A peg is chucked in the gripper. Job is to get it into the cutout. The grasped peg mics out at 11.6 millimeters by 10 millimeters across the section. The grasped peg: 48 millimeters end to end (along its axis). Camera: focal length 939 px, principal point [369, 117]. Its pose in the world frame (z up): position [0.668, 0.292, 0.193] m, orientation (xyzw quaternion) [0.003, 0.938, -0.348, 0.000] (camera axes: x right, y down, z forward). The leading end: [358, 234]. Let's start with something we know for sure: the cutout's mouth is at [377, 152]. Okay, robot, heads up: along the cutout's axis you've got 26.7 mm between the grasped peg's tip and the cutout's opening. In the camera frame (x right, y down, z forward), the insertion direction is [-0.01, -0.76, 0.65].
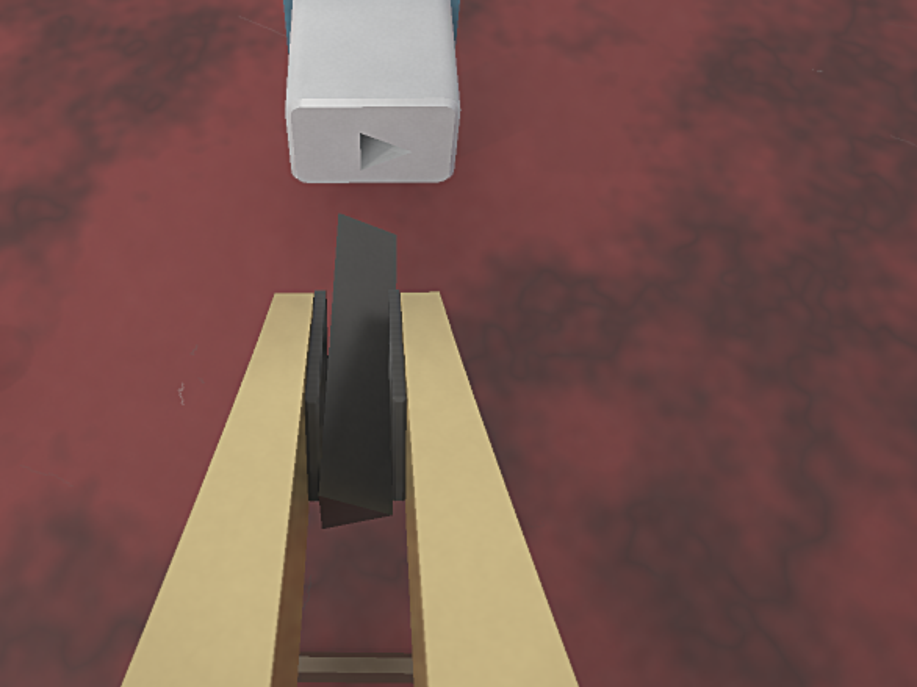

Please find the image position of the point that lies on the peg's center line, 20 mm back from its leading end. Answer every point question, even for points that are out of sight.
[353, 334]
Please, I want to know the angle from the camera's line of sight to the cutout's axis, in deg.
51
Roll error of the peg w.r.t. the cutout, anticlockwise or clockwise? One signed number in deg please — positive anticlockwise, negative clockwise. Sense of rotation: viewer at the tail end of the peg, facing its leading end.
0
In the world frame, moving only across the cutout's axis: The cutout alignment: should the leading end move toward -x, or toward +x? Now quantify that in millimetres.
4 mm -x
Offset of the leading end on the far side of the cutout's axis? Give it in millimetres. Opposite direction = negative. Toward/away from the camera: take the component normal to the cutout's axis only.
-11
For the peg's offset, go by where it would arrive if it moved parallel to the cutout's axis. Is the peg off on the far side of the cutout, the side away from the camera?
No
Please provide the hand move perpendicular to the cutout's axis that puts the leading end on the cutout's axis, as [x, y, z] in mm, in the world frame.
[-3.7, 0.0, -10.6]
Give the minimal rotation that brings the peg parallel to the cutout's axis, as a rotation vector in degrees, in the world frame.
[-4, 0, 2]
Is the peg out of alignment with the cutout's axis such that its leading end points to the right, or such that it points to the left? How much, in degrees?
2° right
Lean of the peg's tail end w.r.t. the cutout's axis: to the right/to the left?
Left
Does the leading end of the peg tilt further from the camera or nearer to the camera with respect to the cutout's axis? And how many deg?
4° further
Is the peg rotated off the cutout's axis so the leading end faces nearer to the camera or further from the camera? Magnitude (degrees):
4° further
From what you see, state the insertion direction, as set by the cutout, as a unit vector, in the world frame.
[0.00, -1.00, 0.00]
